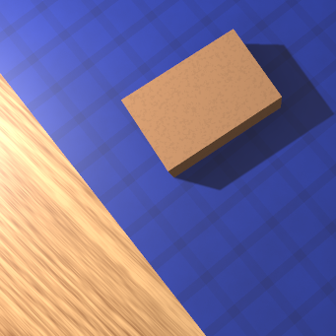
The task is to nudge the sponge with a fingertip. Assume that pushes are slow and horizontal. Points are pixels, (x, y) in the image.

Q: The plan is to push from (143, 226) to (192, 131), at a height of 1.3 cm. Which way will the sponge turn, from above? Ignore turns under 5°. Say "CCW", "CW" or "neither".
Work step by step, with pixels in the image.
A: In the image, it goes mostly up.
The center of mass is at (203, 103).
The push's line passes through the center of mass.
Pushing up, through the center of mass, slides it with almost no turn.
Answer: neither
